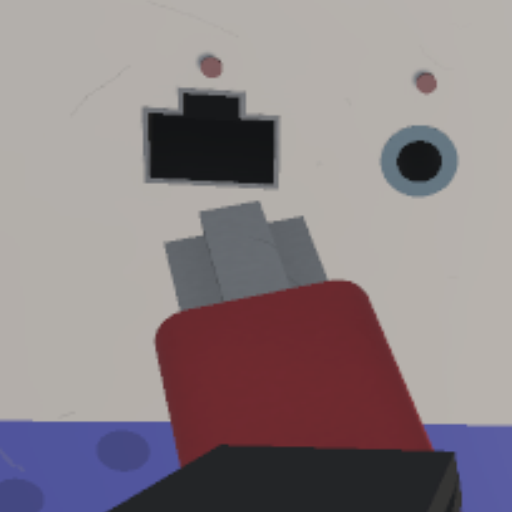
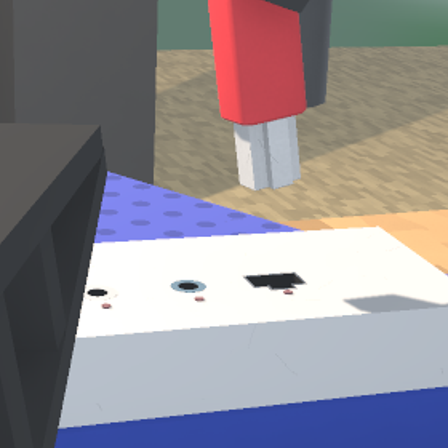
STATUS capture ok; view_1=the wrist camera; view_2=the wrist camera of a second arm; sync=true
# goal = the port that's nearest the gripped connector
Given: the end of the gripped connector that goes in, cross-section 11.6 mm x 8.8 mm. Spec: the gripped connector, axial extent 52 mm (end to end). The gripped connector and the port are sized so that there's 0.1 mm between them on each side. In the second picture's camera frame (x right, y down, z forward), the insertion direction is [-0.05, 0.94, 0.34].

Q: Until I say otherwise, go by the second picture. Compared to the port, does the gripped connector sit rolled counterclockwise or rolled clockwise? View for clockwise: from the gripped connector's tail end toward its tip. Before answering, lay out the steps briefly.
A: Across its tip, its midline runs from (247, 188) to (292, 176)
Matched to the port, that would run from (245, 187) to (295, 177)
So it's rolled about 11° counterclockwise
Answer: Counterclockwise
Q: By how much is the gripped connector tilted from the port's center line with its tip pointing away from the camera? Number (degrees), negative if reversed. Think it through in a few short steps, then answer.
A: Tip at (270, 182)
30 mm back along its center line: (256, 45)
If it were straight, that would be at (278, 43)
The difference has a component of 0.7 px towards the camera
At about 0.76 px/mm, that's 0.7 / 0.76 = 0.9 mm
Its tail end leans asin(0.9 / 30) = 2° that way, so its tip points away from the camera
Answer: +2
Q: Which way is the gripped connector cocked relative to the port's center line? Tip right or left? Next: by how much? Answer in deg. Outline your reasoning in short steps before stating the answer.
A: Tip at (270, 182)
30 mm back along its center line: (256, 45)
If it were straight, that would be at (278, 43)
The difference has a component of 21.3 px left
At about 4.78 px/mm, that's 21.3 / 4.78 = 4.5 mm
Its tail end leans asin(4.5 / 30) = 9° that way, so its tip points right
Answer: 9 degrees right
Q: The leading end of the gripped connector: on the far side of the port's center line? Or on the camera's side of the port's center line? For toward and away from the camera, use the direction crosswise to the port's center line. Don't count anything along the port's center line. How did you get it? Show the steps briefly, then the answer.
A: The second picture: tip at (270, 182), port at (274, 280)
The first picture: tip at (240, 261), port at (212, 149)
Let g be the gap along the axis, d the offset away from the second picture's camera, and s the offset to the right in the second picture
s ≈ -2.3 mm
In the second picture it looks 21.3 mm out along the axis: 0.94 g + 0.34 d = 21.3
In the first picture it looks 9.1 mm out along the axis: 0.42 g + 0.86 d - 0.3 s = 9.1
Solving: g = 23.2 mm, d = -1.6 mm
Answer: Camera's side
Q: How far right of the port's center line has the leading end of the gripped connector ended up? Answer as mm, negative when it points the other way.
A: -2.3
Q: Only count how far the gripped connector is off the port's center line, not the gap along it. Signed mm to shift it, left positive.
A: -2.3 mm
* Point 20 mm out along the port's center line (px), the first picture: (209, 246)
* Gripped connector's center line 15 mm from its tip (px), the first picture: (271, 359)
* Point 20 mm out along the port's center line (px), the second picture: (280, 194)
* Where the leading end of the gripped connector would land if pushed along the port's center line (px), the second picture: (264, 281)
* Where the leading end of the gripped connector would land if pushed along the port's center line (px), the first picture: (239, 146)
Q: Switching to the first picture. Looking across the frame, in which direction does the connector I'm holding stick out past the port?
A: To the right.
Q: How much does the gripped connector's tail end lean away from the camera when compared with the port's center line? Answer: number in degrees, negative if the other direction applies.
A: +1
